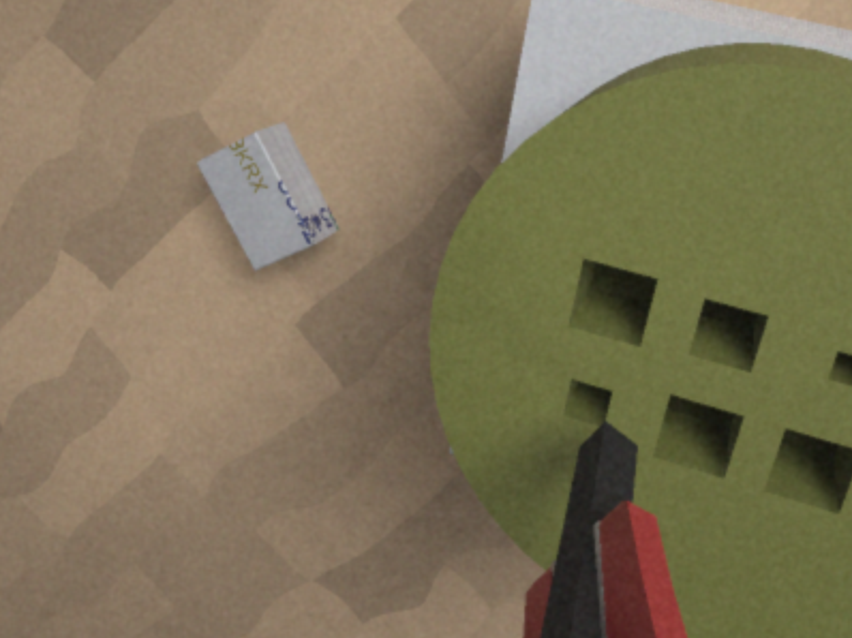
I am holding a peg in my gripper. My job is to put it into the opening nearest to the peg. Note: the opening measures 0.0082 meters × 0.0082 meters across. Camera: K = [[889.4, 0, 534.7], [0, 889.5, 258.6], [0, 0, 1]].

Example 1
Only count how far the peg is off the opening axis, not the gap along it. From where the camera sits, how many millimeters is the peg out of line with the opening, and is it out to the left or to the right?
6.3 mm, to the right

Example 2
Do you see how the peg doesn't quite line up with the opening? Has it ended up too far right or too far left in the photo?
It's ended up too far right.

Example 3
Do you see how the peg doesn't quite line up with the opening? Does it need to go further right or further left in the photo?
It needs to go further left.

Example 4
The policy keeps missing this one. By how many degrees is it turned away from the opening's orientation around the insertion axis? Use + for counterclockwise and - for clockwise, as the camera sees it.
-27°

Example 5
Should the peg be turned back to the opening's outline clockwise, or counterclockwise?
counterclockwise

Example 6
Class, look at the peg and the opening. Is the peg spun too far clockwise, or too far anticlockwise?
clockwise

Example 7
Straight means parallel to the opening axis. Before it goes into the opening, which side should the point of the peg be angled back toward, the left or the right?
It should be angled back toward the right.
